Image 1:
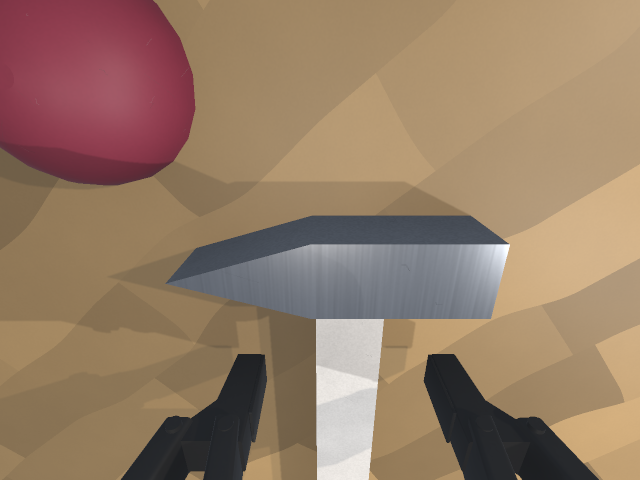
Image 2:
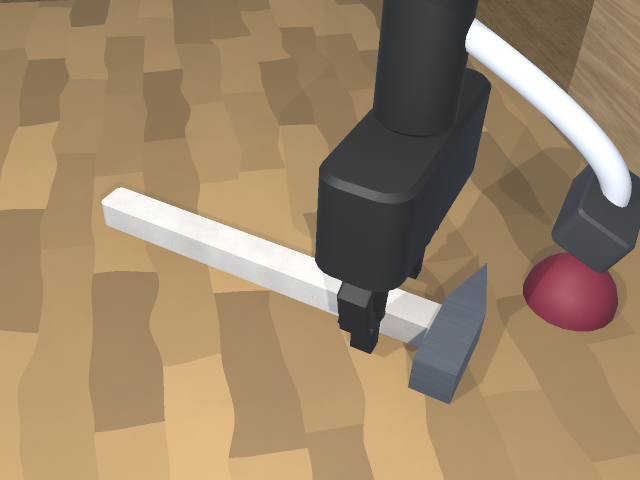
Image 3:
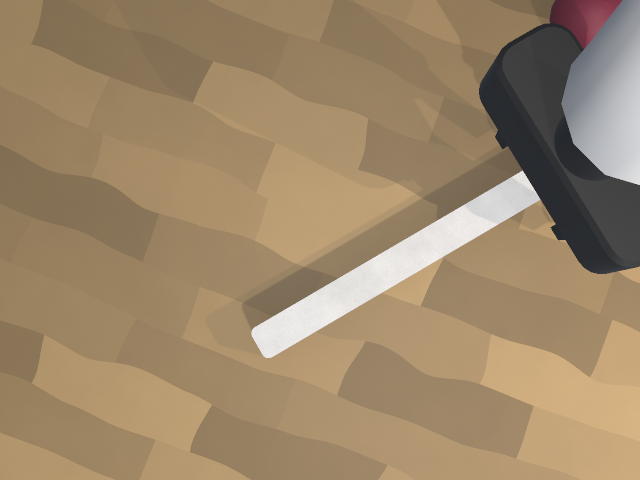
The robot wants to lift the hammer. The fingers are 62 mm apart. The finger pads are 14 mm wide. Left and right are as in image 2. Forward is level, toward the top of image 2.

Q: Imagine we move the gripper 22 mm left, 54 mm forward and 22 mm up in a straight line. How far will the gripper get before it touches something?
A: All the way
